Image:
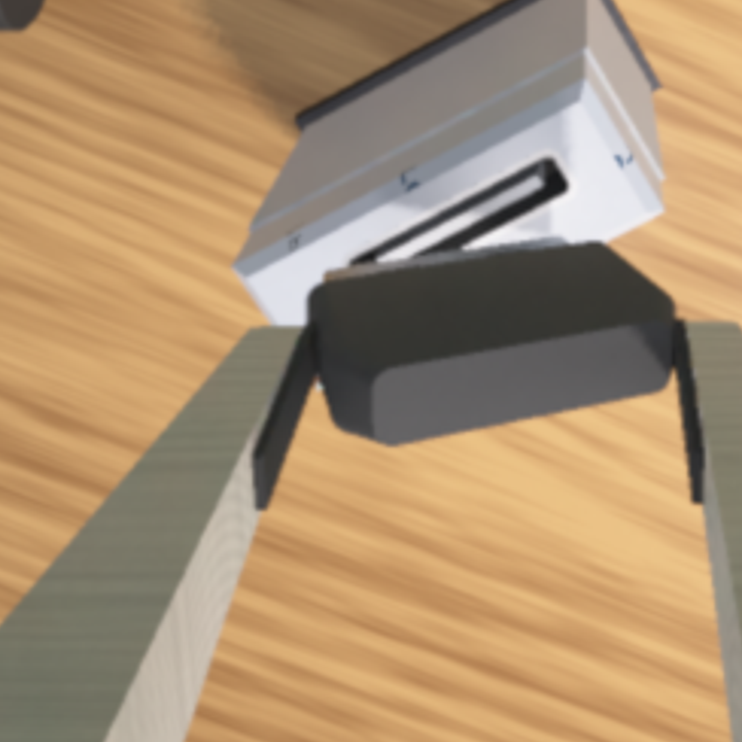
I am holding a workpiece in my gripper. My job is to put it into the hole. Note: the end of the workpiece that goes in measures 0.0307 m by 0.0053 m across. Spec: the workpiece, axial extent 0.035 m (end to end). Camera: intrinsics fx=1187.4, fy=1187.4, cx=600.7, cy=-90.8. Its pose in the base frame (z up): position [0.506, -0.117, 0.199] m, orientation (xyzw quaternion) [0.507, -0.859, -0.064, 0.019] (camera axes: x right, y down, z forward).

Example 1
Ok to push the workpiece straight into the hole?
Not yet. Tilt the workpiece's back end 16.6 deg left and 15.2 deg to the far side, pivoting on its leading end. Turn it 28.9 deg counterclockwise, as seen from its back end. Move the workpiece 1.6 mm to the near side. Then guide it straight in.

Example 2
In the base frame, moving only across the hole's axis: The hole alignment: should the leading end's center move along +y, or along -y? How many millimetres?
-y, 1.1 mm

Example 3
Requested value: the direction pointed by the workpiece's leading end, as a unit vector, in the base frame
[0.09, 0.38, -0.92]

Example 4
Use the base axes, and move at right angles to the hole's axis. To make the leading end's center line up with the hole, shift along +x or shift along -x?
+x

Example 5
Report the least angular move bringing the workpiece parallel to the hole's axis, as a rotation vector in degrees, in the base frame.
[-22, 0, -2]

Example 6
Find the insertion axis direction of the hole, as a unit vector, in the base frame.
[0.10, 0.00, -1.00]

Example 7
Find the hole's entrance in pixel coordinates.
(458, 225)

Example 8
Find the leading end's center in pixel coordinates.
(448, 272)

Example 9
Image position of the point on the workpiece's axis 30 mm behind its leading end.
(515, 363)

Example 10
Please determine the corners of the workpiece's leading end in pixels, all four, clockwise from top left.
(321, 269), (564, 233), (566, 274), (323, 313)

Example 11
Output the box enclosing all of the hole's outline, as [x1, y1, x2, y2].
[348, 155, 570, 294]

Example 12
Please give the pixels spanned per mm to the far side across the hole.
7.0

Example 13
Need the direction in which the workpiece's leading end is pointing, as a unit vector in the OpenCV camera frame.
[-0.35, -0.02, 0.94]

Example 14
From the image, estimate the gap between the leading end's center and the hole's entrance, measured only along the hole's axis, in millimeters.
9.1 mm

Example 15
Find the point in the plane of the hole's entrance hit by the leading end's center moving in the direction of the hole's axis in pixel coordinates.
(455, 236)

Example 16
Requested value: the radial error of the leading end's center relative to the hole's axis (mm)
1.6 mm
